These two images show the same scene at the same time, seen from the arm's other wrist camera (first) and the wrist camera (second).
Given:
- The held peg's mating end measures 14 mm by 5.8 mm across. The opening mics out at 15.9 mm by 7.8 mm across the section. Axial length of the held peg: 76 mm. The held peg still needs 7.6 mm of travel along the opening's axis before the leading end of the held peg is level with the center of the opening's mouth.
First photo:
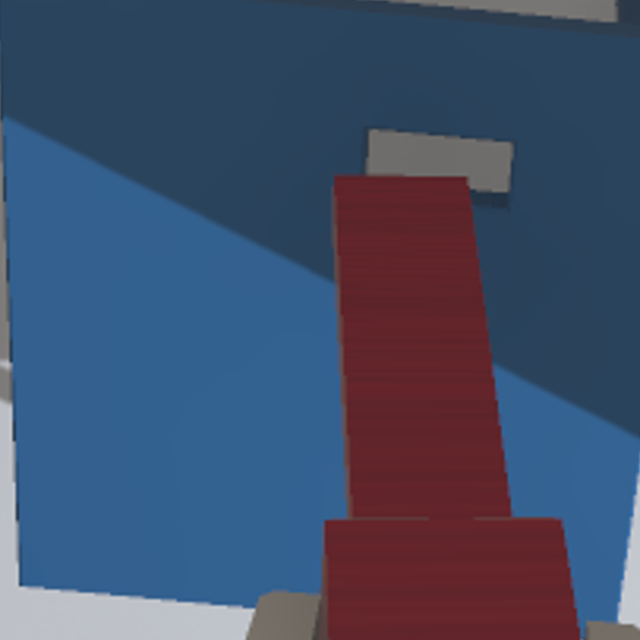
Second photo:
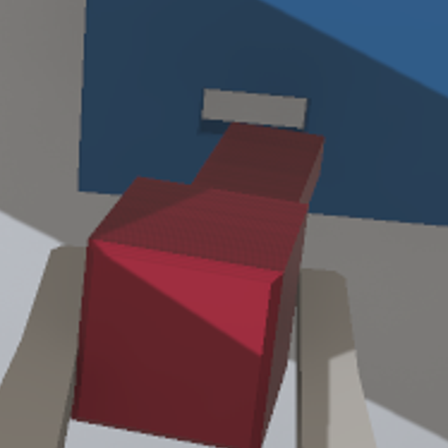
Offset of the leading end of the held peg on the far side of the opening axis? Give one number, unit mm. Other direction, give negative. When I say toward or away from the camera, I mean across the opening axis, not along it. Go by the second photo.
0
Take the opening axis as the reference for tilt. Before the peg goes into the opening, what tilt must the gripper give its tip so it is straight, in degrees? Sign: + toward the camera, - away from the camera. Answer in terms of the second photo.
+16°
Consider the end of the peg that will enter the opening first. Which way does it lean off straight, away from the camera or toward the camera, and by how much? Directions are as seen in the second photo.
Away from the camera, 16°
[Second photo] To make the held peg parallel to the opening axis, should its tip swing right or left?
left
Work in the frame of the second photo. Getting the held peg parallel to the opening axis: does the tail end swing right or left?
right
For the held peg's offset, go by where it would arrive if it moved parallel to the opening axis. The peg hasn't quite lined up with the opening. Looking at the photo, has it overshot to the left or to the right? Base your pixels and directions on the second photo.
It has overshot to the right.
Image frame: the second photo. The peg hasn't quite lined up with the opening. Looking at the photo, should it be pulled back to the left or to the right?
It should be pulled back to the left.
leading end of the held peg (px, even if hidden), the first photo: [399, 193]
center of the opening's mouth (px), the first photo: [437, 170]
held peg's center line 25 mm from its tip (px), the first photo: [414, 359]
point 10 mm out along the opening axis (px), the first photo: [431, 208]
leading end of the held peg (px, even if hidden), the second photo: [276, 146]
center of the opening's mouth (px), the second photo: [254, 117]
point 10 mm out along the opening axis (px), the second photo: [252, 151]
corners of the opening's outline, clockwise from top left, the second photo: [204, 90], [308, 100], [302, 143], [200, 133]
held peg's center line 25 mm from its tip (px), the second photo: [251, 196]
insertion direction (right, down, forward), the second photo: [0.04, -0.48, 0.88]
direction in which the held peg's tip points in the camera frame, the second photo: [0.17, -0.21, 0.96]
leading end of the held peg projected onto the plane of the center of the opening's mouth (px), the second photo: [277, 120]
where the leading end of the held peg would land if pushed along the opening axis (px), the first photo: [404, 165]
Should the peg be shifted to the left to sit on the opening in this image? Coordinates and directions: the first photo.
No
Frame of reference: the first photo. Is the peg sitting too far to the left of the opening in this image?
Yes
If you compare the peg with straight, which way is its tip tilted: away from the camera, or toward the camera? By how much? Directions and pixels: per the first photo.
Toward the camera, 14 degrees
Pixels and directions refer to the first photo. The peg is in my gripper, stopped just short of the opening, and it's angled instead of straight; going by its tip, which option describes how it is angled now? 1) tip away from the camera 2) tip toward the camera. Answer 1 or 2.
2
